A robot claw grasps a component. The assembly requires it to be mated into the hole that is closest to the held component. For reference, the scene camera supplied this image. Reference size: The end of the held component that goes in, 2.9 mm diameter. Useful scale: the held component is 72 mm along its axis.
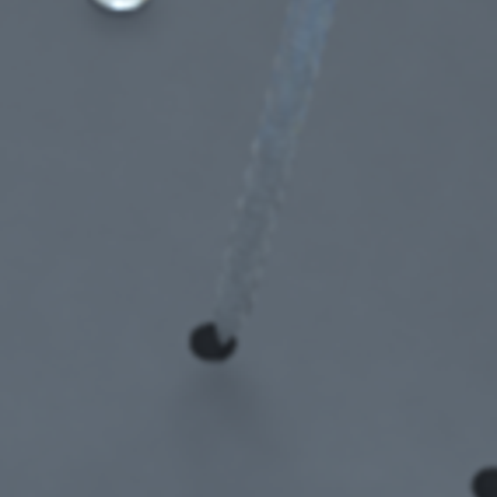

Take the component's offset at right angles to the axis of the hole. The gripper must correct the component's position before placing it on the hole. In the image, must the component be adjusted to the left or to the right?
To the left
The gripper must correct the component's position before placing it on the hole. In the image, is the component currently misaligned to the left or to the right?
To the right
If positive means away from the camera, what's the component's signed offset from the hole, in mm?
-0.8 mm
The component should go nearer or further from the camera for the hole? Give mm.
Further, 0.8 mm.
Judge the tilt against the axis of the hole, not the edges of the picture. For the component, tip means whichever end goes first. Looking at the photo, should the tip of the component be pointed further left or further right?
It should be pointed further right.
